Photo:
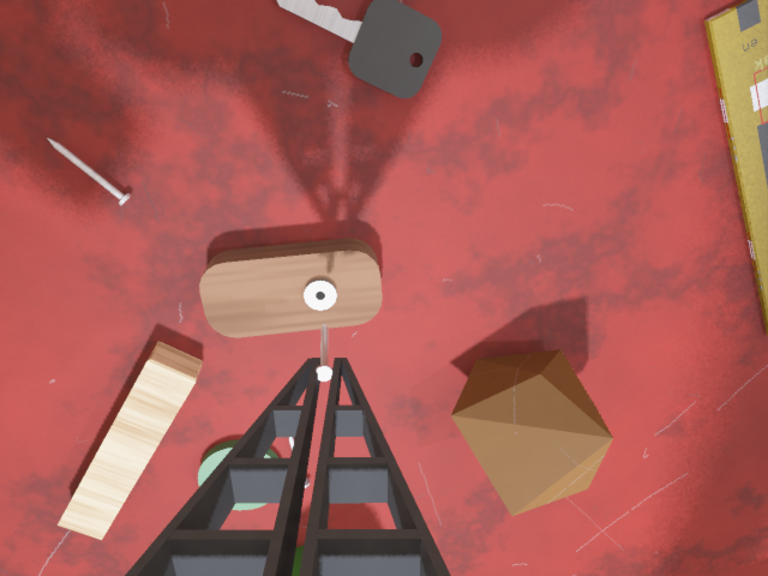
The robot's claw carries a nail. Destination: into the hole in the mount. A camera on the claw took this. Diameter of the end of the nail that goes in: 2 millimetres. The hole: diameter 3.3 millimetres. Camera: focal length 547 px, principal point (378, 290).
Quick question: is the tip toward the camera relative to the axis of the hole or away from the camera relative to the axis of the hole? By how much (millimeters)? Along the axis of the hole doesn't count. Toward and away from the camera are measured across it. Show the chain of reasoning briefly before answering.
Tip at (324, 324), hole at (320, 295)
Gap along the axis ≈ 14.3 mm
Pushed straight in, it lands at (324, 303)
Its miss has a component of 7.2 px away from the camera
Scale that way ≈ 2.77 px/mm
Offset = 7.2 / 2.77 = 2.6 mm
Answer: Away, 2.6 mm
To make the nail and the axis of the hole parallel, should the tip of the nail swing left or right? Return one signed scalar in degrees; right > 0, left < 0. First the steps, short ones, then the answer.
Tip at (324, 324)
20 mm back along its center line: (324, 359)
If it were straight, that would be at (324, 359)
The difference has a component of 0.0 px left
At about 3.74 px/mm, that's 0.0 / 3.74 = 0.0 mm
Its tail end leans asin(0.0 / 20) = 0° that way
Answer: 0
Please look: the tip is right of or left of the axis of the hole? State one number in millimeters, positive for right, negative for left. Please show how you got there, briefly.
Tip at (324, 324), hole at (320, 295)
Gap along the axis ≈ 14.3 mm
Pushed straight in, it lands at (324, 303)
Its miss has a component of 4.5 px right
Scale that way ≈ 3.1 px/mm
Offset = 4.5 / 3.1 = 1.5 mm
Answer: 1.5
